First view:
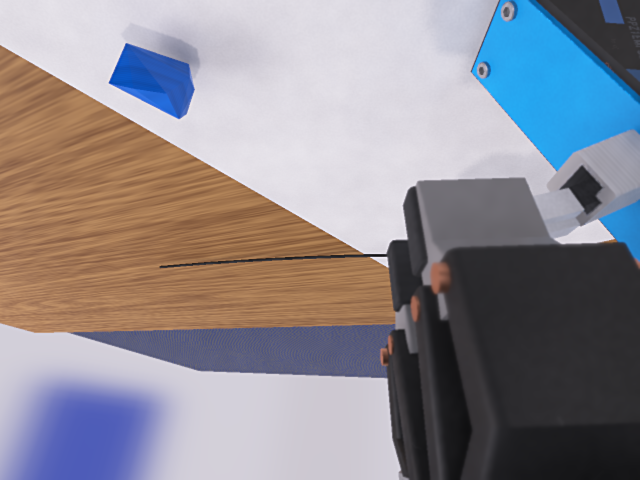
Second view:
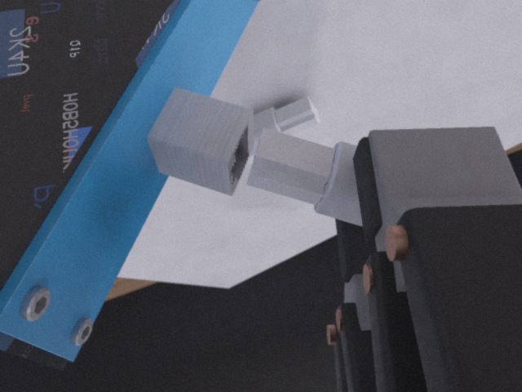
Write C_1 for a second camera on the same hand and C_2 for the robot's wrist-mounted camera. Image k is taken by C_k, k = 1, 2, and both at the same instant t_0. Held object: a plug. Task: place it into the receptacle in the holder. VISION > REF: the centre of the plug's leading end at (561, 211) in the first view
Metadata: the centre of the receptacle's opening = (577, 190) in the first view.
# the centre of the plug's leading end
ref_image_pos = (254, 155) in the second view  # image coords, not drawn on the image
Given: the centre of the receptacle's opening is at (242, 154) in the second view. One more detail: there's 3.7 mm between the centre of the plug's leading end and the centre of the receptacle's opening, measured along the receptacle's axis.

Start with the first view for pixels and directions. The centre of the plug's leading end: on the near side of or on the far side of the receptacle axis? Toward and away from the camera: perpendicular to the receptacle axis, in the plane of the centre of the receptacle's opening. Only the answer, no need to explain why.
Far side
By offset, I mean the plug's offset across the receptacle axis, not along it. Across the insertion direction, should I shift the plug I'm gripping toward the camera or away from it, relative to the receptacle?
I should shift it toward the camera.
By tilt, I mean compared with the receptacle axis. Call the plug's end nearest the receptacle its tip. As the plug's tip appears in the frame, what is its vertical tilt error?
Tip tilted down
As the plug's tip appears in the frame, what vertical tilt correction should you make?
Tip tilted up
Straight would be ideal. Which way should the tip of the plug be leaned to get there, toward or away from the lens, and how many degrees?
Toward the lens, 7°
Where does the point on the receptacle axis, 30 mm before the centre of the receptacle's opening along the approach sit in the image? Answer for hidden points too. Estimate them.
(475, 234)
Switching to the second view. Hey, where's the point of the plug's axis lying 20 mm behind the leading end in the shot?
(349, 184)
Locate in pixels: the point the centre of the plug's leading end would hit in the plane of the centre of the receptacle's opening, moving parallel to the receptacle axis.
(237, 150)
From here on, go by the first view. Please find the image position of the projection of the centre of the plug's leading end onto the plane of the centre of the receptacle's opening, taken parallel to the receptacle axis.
(573, 206)
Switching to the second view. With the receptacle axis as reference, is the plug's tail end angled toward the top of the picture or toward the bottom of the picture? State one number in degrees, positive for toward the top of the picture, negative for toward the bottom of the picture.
1
